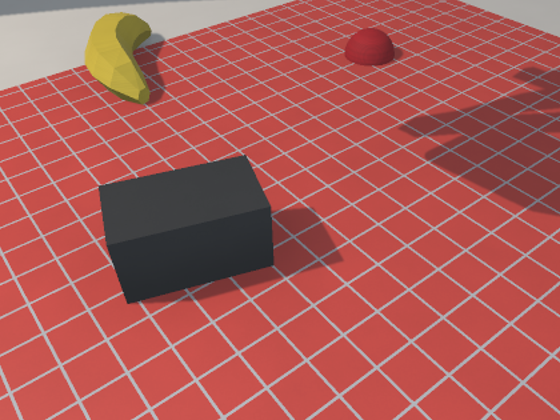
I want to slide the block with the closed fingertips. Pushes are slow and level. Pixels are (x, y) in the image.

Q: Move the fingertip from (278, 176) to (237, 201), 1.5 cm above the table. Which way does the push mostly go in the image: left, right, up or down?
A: left

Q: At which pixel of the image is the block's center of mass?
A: (188, 226)

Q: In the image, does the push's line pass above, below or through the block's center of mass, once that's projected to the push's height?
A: Through it

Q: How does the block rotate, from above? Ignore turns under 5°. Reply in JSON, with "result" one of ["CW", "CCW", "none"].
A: {"result": "none"}
